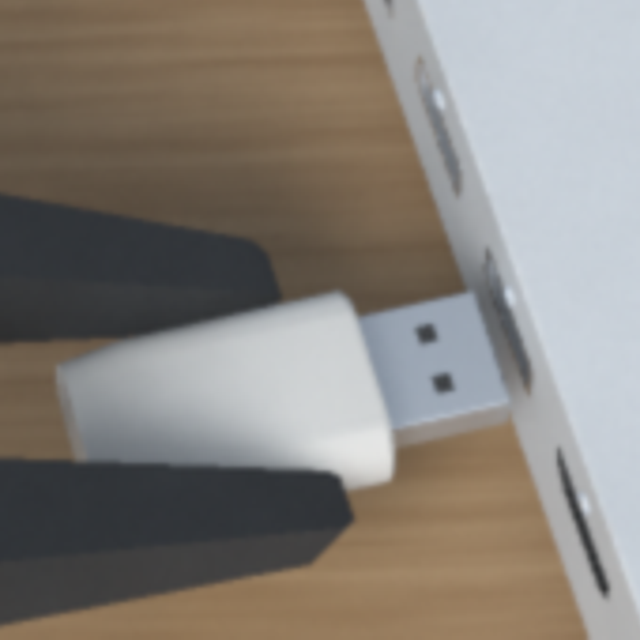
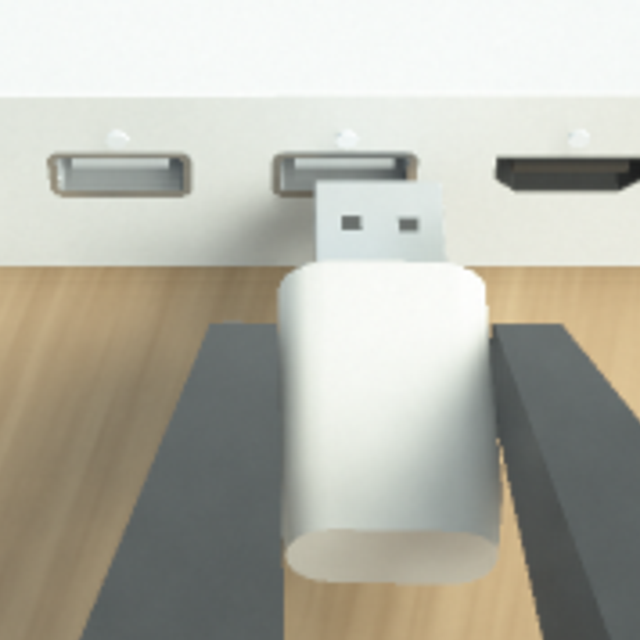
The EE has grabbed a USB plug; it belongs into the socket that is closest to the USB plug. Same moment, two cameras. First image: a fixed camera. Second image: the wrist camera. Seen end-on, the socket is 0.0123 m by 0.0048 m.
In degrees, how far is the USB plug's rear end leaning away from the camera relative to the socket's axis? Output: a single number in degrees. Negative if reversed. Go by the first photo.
-1.6
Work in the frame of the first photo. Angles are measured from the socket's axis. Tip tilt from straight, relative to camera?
1.6° away from the camera.
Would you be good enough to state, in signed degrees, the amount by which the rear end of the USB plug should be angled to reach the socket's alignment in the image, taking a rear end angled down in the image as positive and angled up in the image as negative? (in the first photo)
+1.6°
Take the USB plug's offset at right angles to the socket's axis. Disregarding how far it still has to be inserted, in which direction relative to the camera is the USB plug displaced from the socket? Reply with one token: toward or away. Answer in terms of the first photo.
toward
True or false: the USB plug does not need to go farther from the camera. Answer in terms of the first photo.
False
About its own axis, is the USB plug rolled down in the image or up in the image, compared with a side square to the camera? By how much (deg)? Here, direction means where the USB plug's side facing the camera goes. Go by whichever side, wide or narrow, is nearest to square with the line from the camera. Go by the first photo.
up, 25.4°
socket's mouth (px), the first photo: (508, 321)
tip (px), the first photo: (490, 356)
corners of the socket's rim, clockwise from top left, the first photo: (489, 253), (530, 366), (527, 389), (487, 277)
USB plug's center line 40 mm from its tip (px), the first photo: (79, 450)
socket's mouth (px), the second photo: (344, 174)
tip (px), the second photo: (377, 195)
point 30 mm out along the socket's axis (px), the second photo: (354, 434)
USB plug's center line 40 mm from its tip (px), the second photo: (391, 556)
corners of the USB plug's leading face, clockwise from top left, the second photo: (315, 179), (441, 180), (438, 212), (314, 210)
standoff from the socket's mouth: 2.7 mm
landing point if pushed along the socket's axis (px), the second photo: (376, 174)
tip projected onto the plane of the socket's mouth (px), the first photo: (518, 349)
